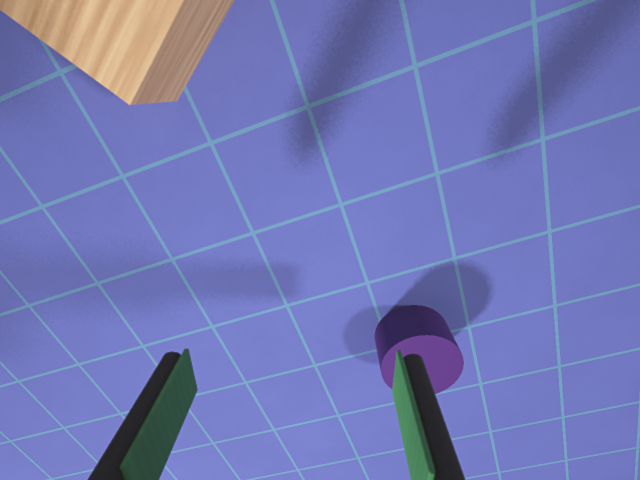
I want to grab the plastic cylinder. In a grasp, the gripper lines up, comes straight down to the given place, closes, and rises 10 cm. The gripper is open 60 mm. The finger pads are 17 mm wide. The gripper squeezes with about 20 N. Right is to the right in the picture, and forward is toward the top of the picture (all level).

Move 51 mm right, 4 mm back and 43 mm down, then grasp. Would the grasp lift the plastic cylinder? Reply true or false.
false

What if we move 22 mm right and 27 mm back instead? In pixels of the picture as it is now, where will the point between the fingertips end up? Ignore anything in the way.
(362, 432)

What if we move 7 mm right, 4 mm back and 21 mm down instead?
(319, 334)

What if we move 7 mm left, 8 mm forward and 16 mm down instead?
(277, 314)

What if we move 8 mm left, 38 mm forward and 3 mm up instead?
(252, 261)

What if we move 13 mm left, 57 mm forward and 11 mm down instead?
(240, 171)

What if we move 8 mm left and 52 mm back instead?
(276, 476)
